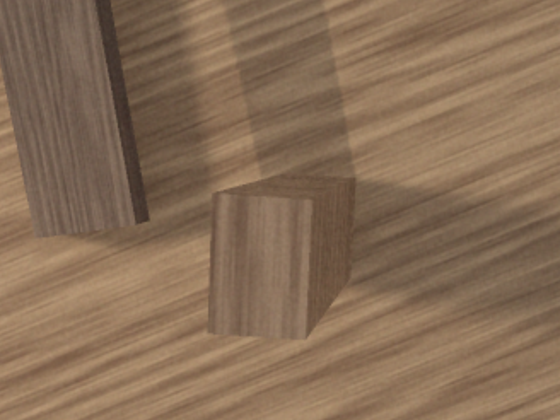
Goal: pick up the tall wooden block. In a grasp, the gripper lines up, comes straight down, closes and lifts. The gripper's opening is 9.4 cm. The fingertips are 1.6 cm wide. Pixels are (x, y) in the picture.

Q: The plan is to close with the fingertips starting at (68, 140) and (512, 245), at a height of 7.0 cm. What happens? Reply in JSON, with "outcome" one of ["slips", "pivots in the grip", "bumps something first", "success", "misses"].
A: {"outcome": "success"}
